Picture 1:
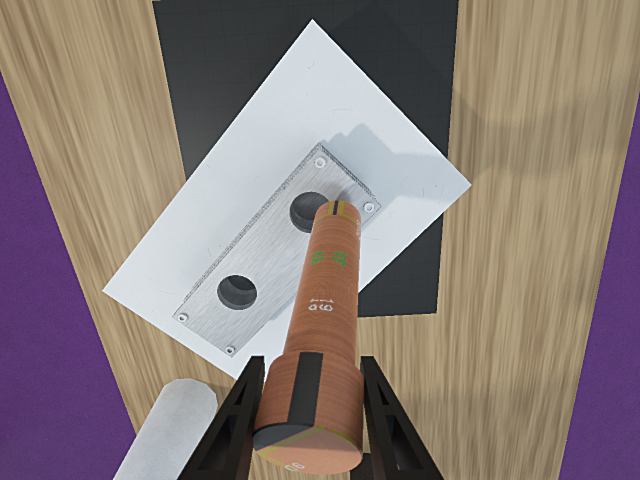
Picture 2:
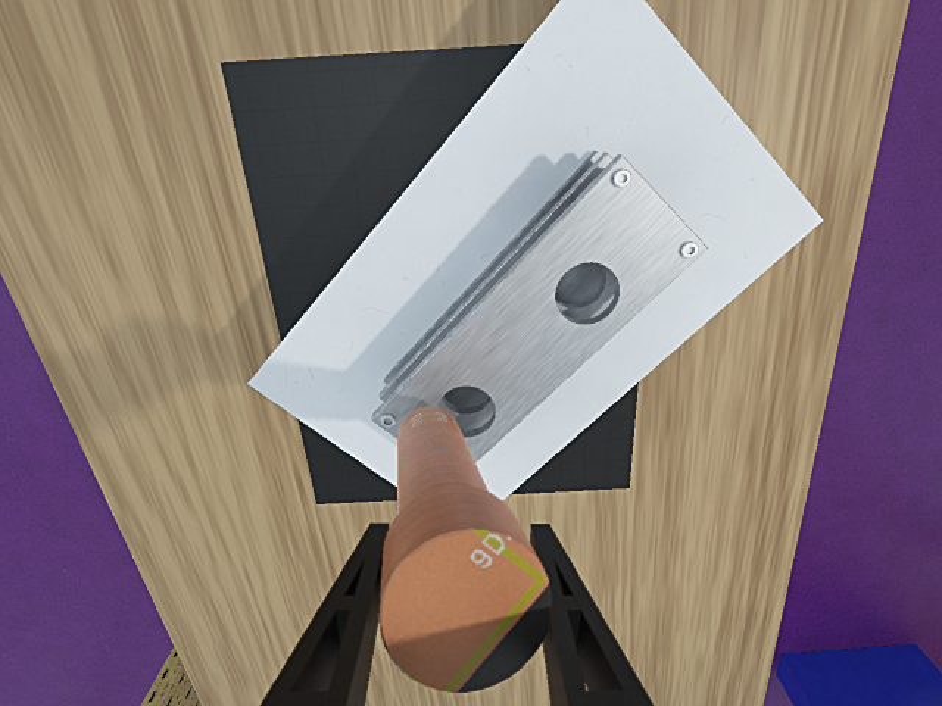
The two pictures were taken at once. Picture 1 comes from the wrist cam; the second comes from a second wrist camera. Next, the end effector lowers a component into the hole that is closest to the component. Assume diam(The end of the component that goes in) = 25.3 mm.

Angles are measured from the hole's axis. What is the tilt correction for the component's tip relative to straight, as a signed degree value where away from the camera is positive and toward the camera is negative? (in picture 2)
-17°
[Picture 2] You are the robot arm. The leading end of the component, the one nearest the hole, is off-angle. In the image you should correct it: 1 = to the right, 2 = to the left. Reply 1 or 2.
1
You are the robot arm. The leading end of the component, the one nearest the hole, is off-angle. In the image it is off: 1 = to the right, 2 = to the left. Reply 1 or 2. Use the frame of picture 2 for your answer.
2
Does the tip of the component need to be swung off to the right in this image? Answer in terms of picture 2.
Yes.
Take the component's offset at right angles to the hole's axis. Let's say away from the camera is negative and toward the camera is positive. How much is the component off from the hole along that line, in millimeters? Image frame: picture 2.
-2 mm
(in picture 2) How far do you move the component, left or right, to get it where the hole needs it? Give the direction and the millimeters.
15 mm right
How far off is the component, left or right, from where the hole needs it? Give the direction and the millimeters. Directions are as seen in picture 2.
15 mm left
